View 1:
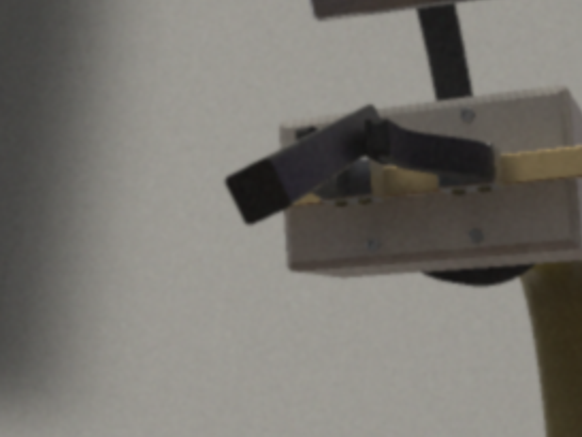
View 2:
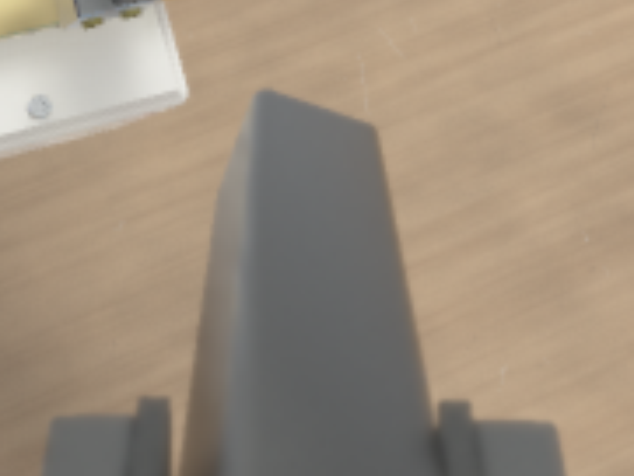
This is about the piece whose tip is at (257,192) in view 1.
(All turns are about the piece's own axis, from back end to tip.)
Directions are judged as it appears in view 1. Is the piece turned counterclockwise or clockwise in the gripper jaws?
Counterclockwise
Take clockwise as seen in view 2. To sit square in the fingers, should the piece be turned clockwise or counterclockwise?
Counterclockwise
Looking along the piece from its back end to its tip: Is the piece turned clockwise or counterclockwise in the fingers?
Clockwise
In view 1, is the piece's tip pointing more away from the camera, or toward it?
Toward
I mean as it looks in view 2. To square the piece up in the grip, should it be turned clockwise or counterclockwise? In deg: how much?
18.4° counterclockwise
